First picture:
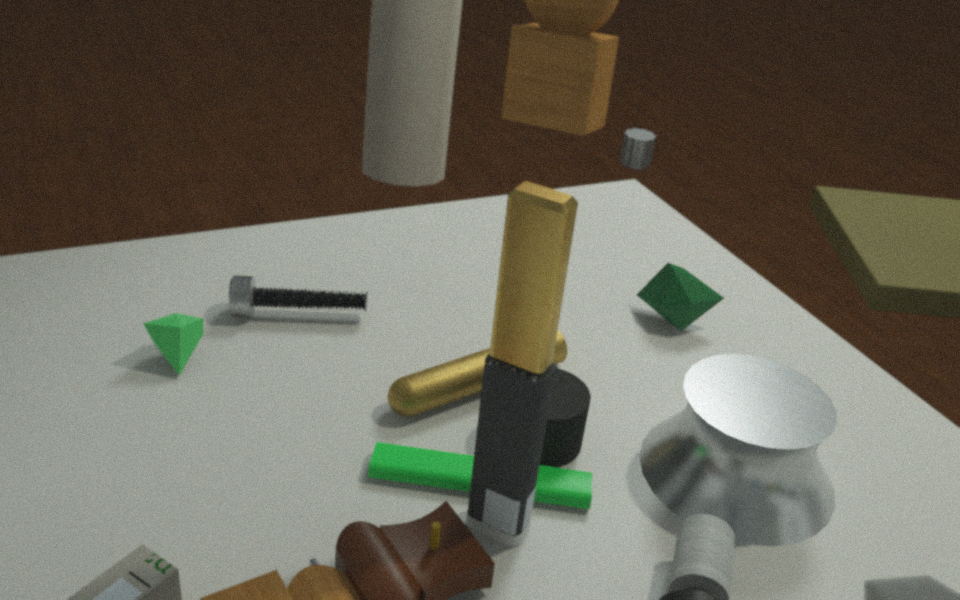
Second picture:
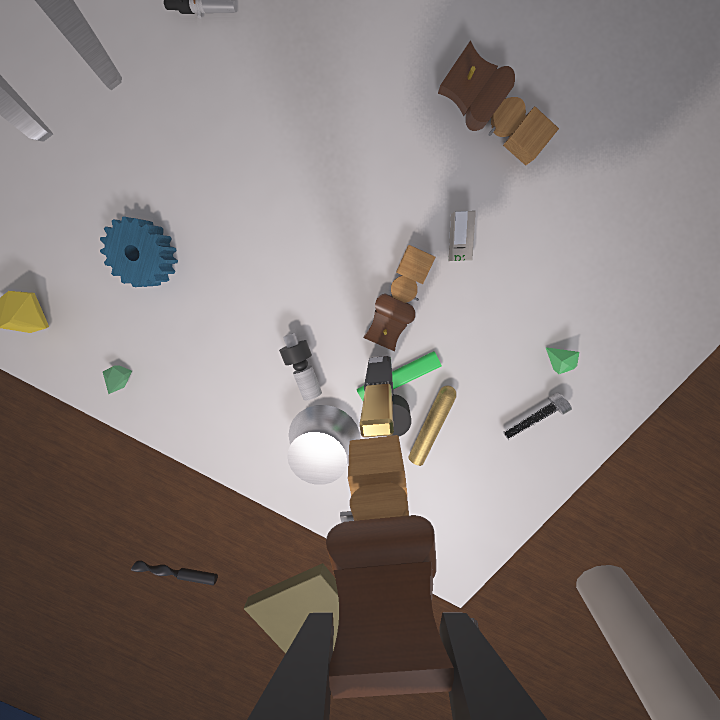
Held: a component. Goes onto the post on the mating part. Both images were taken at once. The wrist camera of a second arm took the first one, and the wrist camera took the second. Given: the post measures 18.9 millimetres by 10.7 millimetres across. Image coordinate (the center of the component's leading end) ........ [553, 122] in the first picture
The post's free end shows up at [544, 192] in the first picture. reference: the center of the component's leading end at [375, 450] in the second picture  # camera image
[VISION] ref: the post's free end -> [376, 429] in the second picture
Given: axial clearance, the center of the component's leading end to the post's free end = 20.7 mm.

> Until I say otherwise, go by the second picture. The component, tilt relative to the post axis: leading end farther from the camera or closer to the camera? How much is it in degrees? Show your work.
If it were straight, the component would be seen about 32° from end-on
It's seen about 41° from end-on
Its tail end leans 41 - 32 = 9° farther from the camera, so its leading end points closer to the camera
Answer: closer, 9 degrees
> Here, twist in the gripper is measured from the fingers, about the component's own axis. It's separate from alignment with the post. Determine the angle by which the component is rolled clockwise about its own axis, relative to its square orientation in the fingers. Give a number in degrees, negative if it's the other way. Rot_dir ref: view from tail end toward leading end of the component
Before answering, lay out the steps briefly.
Across its leading end, its midline runs from [351, 452] to [400, 447]
Square in the fingers, that would run from [351, 450] to [400, 450]
So it's rolled about 8° counterclockwise
Answer: -8
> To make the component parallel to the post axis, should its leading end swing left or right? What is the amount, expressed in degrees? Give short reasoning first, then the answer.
Leading end at [375, 450]
50 mm back along its center line: [382, 545]
If it were straight, that would be at [371, 530]
The difference has a component of 11.5 px right
At about 2.87 px/mm, that's 11.5 / 2.87 = 4.0 mm
Its tail end leans asin(4.0 / 50) = 5° that way, so its leading end points left
Answer: right, 5 degrees
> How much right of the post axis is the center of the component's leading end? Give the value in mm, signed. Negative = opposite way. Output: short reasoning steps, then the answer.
Leading end at [375, 450], post at [376, 429]
Gap along the axis ≈ 20.7 mm
Pushed straight on, it lands at [376, 429]
Its miss has a component of 0.2 px right
Scale that way ≈ 1.79 px/mm
Offset = 0.2 / 1.79 = 0.1 mm
Answer: 0.1
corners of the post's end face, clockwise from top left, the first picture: [515, 189], [525, 181], [572, 195], [563, 203]
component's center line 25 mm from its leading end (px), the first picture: [566, 26]
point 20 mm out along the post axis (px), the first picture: [553, 124]
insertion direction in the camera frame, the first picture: [-0.09, 0.84, 0.53]
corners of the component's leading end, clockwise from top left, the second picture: [349, 440], [398, 434], [401, 460], [353, 465]
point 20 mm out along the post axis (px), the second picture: [375, 449]
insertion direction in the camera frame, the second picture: [0.08, -0.28, 0.96]
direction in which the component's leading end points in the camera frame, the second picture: [0.00, -0.42, 0.91]
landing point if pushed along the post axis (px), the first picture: [543, 192]
